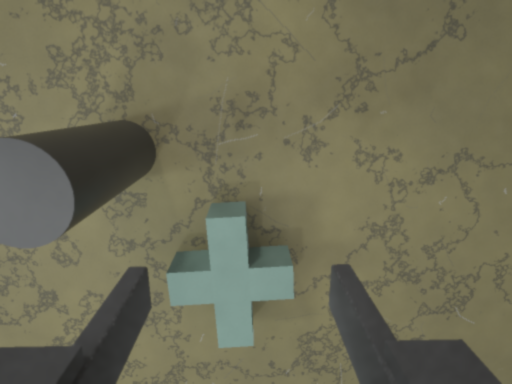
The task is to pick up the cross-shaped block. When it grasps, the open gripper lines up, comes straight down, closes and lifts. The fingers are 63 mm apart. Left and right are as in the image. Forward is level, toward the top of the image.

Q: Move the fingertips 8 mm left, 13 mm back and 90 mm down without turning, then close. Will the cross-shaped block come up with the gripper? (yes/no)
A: yes

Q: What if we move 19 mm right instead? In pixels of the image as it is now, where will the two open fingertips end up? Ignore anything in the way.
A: (204, 286) and (381, 283)

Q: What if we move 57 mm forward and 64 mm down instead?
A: (178, 112) and (305, 112)
